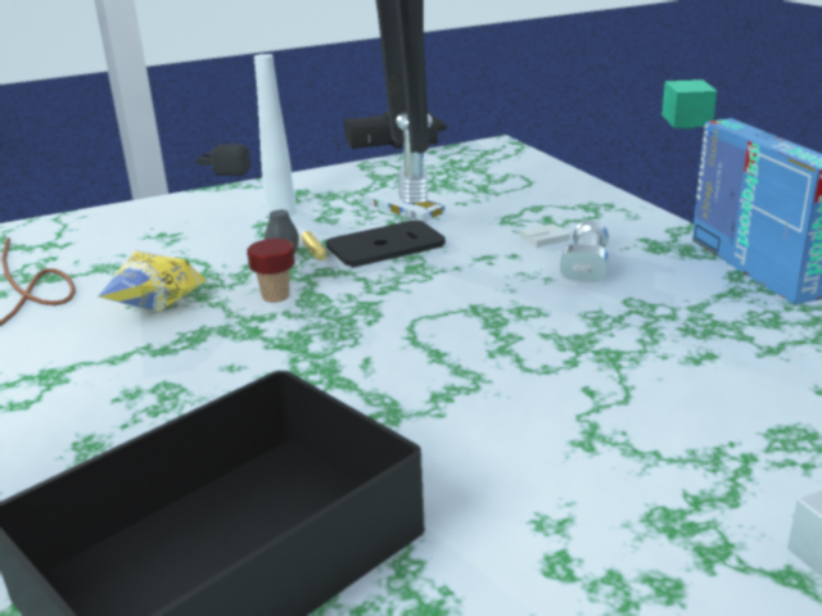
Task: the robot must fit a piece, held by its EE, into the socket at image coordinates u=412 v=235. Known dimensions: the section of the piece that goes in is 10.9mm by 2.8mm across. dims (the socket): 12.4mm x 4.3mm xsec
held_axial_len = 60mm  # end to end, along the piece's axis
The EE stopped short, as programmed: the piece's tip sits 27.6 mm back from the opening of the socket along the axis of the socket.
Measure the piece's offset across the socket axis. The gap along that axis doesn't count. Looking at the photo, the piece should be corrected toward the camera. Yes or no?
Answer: No
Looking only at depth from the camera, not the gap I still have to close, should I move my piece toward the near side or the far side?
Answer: Toward the far side.
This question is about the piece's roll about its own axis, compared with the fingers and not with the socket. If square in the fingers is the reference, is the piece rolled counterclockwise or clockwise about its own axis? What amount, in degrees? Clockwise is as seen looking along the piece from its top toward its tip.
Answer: Unclear from this view: somewhere between 49° clockwise and 12° clockwise. A closer look or another angle would help.
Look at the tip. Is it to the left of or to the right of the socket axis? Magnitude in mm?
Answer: 1.5 mm right
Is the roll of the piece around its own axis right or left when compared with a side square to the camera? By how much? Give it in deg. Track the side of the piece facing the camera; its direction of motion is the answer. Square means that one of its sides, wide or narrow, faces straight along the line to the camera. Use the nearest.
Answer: Can't tell exactly from this view: probably between 21° left and 15° right. A closer look or another angle would help.
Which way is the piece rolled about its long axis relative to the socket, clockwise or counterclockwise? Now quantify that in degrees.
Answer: Unclear from this view: somewhere between 45° clockwise and 8° clockwise. A closer look or another angle would help.
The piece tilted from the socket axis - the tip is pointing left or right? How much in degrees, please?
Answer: 3° left
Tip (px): (412, 203)
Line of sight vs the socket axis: 68°
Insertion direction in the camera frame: [0.04, 0.89, 0.46]
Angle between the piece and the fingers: 6°
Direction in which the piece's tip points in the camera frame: [-0.01, 0.90, 0.44]
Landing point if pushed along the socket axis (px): (414, 242)
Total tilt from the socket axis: 3°
